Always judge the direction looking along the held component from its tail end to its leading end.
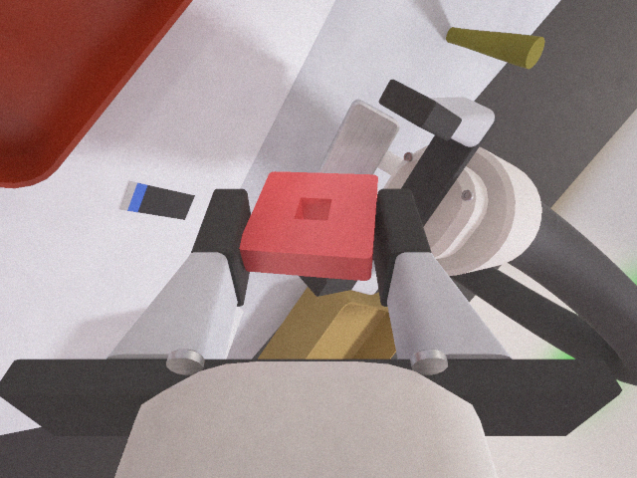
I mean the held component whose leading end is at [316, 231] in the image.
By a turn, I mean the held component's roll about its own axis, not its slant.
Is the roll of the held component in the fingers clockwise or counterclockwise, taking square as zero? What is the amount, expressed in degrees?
clockwise, 9°
